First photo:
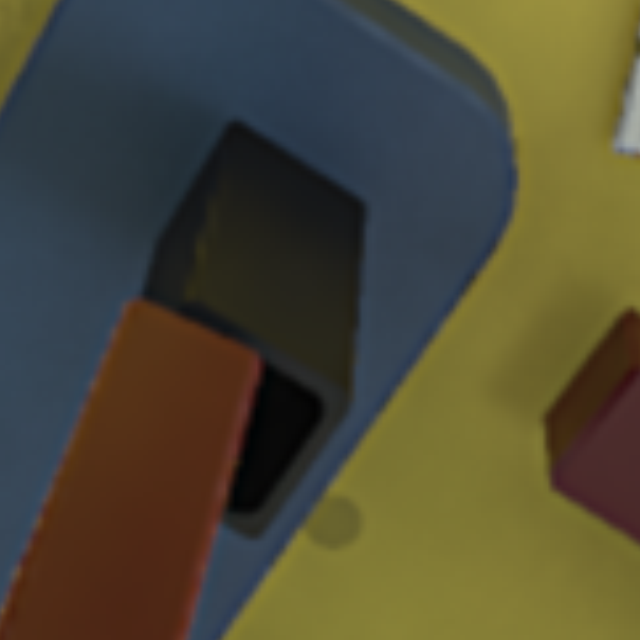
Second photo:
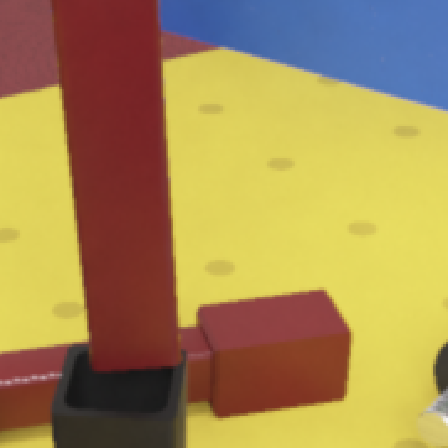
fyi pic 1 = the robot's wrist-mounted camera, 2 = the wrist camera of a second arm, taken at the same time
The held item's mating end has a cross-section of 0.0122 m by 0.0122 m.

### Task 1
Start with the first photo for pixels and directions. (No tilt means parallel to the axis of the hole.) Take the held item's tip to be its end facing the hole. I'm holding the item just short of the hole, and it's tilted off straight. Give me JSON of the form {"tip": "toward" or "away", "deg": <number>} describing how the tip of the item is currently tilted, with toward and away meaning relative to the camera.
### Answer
{"tip": "toward", "deg": 3}

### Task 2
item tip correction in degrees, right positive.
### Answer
-3

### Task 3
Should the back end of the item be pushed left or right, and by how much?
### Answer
Right, 3°

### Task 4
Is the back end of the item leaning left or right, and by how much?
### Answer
Left, 3°

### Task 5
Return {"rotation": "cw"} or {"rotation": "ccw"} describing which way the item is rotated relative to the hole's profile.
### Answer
{"rotation": "ccw"}

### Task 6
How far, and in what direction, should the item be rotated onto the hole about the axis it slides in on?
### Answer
8 degrees clockwise

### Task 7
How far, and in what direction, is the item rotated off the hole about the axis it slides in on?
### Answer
8 degrees counterclockwise

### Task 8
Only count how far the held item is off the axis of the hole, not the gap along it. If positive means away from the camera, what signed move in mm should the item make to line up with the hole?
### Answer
+3 mm

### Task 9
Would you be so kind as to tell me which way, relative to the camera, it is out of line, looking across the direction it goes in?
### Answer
Toward the camera

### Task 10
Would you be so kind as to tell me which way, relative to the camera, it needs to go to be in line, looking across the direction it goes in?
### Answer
Away from the camera

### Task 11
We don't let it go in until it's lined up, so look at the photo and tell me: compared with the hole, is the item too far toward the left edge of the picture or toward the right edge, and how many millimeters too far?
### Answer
Toward the left edge, 5 mm

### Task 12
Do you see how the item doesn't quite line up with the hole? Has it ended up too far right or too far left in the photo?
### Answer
It's ended up too far left.
